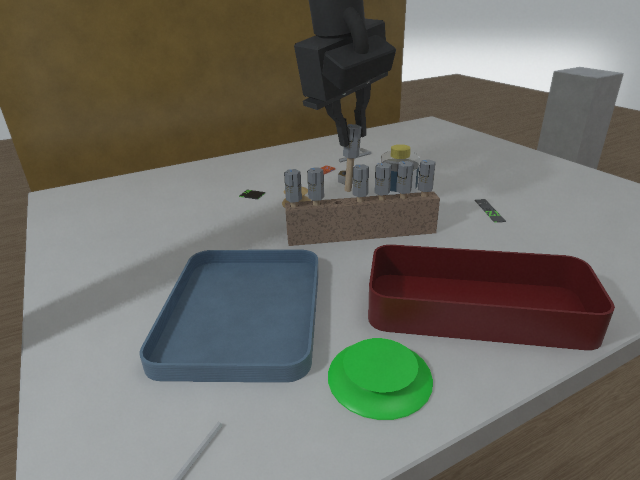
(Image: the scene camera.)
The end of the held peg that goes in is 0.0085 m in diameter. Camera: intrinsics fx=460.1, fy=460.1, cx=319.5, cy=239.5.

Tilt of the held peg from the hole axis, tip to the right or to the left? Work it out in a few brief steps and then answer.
Tip at [348, 190]
50 mm back along its center line: [351, 150]
If it were straight, that would be at [348, 150]
The difference has a component of 3.3 px to the right
At about 0.88 px/mm, that's 3.3 / 0.88 = 3.8 mm
Its tail end leans asin(3.8 / 50) = 4° that way, so its tip points to the left
=> Left

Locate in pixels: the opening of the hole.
[338, 202]

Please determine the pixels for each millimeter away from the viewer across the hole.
0.4

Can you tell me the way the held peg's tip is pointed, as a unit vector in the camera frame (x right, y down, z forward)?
[-0.05, 0.87, 0.49]

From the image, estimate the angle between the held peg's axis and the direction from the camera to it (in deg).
67°

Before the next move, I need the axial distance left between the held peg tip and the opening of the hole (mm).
10.7 mm

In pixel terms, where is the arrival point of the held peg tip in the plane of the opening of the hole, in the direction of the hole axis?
[348, 198]
